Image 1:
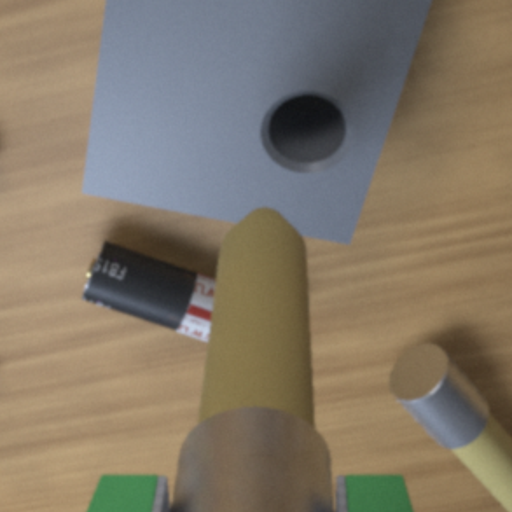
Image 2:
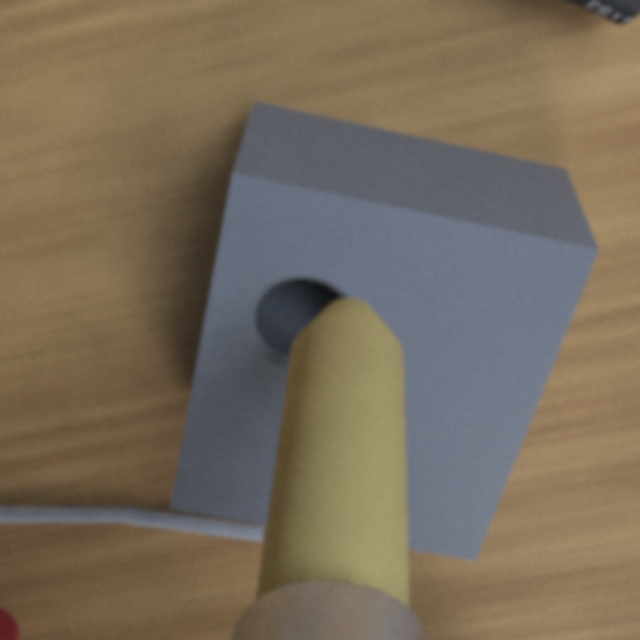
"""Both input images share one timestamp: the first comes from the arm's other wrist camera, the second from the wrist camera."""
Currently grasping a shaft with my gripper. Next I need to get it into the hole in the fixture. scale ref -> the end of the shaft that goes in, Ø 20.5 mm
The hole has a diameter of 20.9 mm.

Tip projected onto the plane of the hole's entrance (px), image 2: x=351, y=264
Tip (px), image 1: x=264, y=224
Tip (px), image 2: x=349, y=319
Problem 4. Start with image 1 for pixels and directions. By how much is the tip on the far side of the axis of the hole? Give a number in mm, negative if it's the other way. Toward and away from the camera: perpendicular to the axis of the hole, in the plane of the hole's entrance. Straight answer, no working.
15.3
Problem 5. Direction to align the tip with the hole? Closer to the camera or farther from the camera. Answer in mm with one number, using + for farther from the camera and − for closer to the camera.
-15.3
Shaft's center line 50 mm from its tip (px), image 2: x=337, y=525
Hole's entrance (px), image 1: x=307, y=133
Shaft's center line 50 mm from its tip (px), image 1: x=258, y=372
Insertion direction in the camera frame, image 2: [0.00, -0.46, 0.89]
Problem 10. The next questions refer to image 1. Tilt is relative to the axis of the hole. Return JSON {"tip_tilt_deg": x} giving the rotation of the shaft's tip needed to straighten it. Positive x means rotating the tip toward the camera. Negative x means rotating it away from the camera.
{"tip_tilt_deg": 2}
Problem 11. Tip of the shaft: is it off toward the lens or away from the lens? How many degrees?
Away from the lens, 2°
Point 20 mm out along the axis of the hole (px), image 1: x=308, y=172
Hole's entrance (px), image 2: x=301, y=324
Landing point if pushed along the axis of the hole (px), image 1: x=267, y=181
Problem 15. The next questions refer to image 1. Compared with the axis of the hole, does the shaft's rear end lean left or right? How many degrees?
Right, 1 degree
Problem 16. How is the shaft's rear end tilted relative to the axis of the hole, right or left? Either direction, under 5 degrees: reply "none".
none
